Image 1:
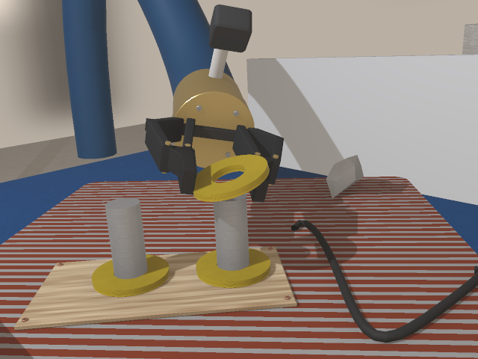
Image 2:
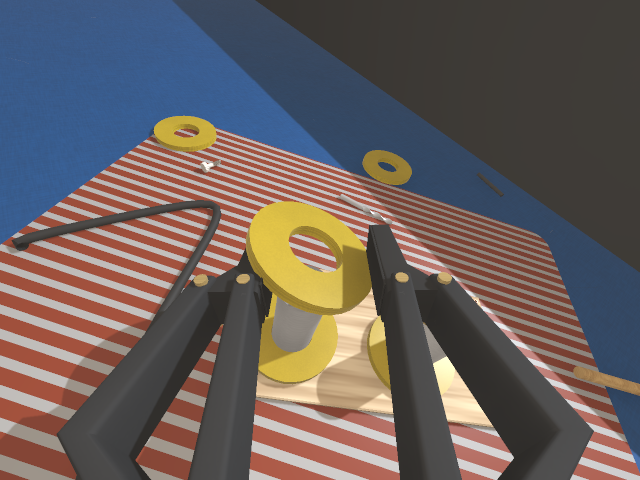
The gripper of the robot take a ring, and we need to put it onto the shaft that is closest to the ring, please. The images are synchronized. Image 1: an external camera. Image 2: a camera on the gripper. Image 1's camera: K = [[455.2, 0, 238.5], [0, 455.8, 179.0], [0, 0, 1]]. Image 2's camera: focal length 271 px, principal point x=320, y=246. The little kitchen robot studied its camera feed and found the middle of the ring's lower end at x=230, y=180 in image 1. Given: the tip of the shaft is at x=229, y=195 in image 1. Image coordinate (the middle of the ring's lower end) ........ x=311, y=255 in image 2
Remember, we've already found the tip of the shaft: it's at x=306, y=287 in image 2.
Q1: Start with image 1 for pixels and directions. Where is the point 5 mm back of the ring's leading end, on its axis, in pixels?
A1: x=228, y=174
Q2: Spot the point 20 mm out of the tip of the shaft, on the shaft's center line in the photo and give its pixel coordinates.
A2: x=228, y=170
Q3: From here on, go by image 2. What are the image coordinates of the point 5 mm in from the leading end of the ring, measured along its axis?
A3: x=316, y=248
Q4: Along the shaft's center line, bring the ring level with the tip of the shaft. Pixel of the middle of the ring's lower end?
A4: x=306, y=273
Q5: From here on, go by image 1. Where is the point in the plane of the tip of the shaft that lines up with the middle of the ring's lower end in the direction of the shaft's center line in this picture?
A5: x=231, y=199
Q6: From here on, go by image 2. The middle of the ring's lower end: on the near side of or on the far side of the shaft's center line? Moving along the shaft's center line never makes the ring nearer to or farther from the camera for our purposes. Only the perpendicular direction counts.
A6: far side
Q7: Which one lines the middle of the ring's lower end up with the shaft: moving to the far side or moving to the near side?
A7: near side
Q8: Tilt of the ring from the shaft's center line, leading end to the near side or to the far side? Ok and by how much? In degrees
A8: 10° to the near side
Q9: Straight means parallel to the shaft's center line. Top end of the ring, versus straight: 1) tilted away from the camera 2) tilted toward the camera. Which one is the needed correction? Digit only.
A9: 2
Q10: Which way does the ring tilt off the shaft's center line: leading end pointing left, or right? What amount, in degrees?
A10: 14° left
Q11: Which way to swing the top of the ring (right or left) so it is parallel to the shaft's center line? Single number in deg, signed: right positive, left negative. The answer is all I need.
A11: -14
